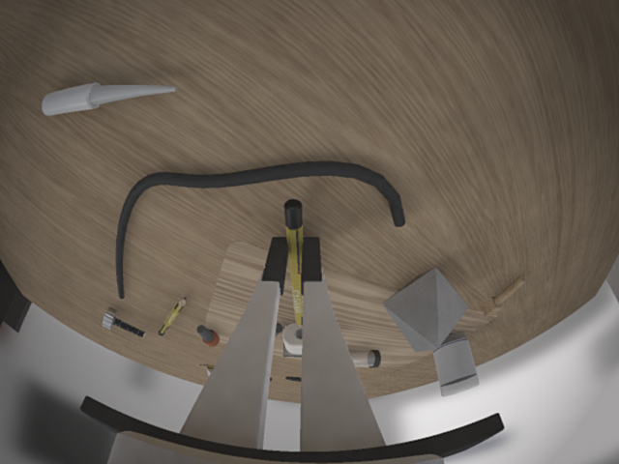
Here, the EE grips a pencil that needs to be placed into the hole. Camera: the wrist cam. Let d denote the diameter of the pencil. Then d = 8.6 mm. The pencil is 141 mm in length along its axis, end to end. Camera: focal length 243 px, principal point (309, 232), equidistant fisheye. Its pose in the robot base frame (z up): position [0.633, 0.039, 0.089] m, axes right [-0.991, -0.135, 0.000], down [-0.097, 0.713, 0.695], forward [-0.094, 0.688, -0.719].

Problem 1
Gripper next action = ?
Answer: Shift the pencil 4.5 mm toward the viewer. Then guide it straight in.
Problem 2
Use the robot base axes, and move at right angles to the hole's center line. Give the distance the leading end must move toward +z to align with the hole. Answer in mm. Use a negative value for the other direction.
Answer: 4.5
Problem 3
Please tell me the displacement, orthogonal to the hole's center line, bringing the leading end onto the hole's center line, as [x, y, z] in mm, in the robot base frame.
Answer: [0.1, 0.0, 4.5]
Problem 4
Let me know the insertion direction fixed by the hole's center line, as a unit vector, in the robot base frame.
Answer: [-0.13, 0.99, 0.00]
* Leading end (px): (301, 327)
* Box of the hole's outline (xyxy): [295, 328, 306, 338]
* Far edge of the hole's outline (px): (300, 328)
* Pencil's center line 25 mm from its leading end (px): (300, 316)
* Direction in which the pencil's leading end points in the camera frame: [0.00, 0.72, 0.69]
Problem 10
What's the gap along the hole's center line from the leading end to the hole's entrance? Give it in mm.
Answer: Unclear from this far: about 0 to 21 mm. A closer look would help.
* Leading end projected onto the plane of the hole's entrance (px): (301, 329)
